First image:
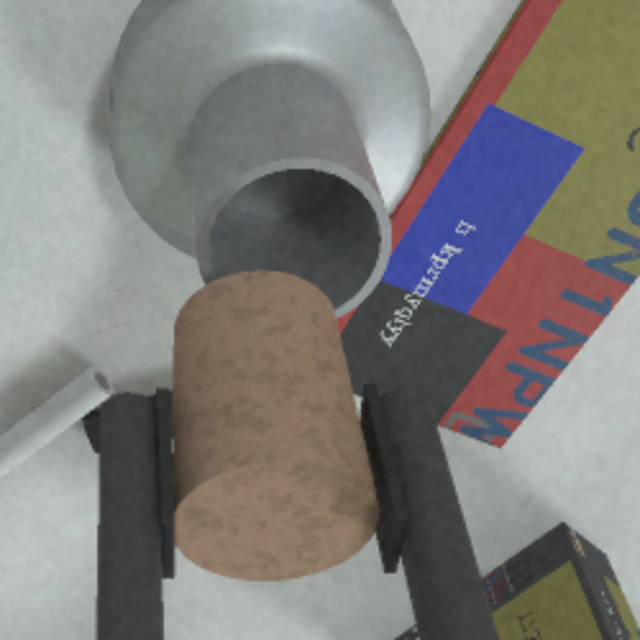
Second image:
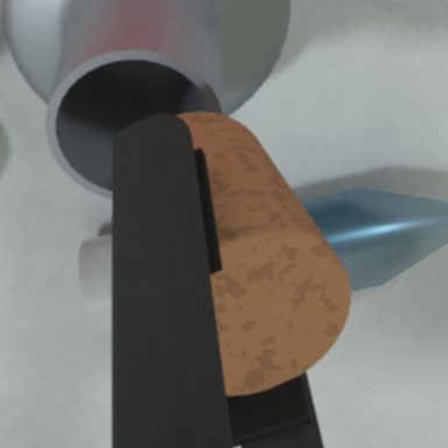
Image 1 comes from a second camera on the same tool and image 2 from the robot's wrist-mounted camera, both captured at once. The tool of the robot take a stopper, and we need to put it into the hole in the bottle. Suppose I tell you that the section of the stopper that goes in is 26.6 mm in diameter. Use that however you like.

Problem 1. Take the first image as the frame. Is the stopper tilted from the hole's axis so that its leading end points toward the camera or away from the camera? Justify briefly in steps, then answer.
Leading end at (254, 330)
30 mm back along its center line: (271, 486)
If it were straight, that would be at (272, 453)
The difference has a component of 35.2 px away from the camera
At about 5.56 px/mm, that's 35.2 / 5.56 = 6.3 mm
Its tail end leans asin(6.3 / 30) = 12° that way, so its leading end points toward the camera
Answer: Toward
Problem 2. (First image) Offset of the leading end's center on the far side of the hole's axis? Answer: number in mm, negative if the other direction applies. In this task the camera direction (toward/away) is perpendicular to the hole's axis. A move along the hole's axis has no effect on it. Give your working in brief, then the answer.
The first image: leading end at (254, 330), hole at (294, 248)
The second image: leading end at (191, 181), hole at (133, 130)
Let g be the gap along the axis, d the offset away from the first image's camera, and s the offset to the right in the first image
s ≈ -8.2 mm
In the first image it looks 10.9 mm out along the axis: 0.5 g + 0.86 d + 0.04 s = 10.9
In the second image it looks 7.6 mm out along the axis: 0.53 g - 0.57 d - 0.62 s = 7.6
Solving: g = 11.6 mm, d = 6.3 mm
Answer: 6.3
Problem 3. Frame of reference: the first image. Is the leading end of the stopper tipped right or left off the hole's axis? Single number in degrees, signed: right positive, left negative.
2
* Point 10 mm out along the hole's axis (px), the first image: (301, 281)
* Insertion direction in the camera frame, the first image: [-0.03, -0.63, 0.78]
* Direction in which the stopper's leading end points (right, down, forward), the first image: [-0.04, -0.78, 0.62]
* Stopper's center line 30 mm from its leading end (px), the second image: (233, 287)
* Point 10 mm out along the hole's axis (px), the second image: (130, 163)
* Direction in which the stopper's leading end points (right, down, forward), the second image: [-0.07, -0.55, 0.83]
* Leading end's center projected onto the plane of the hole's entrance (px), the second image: (191, 143)
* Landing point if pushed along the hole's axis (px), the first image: (249, 291)
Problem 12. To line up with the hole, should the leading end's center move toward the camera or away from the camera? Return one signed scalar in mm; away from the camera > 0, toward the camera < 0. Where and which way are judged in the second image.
-2.4
